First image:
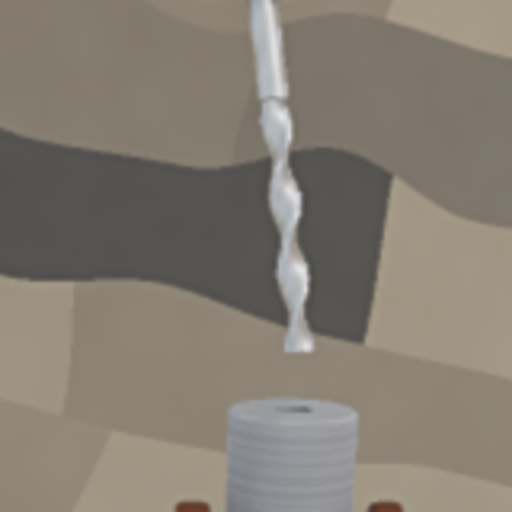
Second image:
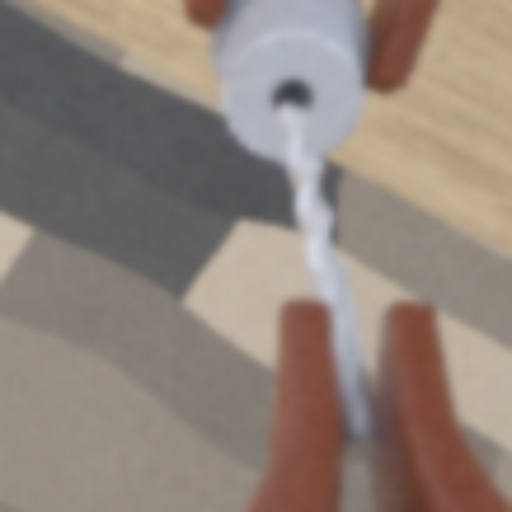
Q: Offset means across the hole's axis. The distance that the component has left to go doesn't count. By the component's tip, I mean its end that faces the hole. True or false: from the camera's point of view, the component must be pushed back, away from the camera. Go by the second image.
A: True
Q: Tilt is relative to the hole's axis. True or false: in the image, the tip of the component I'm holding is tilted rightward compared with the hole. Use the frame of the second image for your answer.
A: False
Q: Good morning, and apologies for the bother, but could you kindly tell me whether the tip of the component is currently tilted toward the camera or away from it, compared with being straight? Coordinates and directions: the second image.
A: Toward
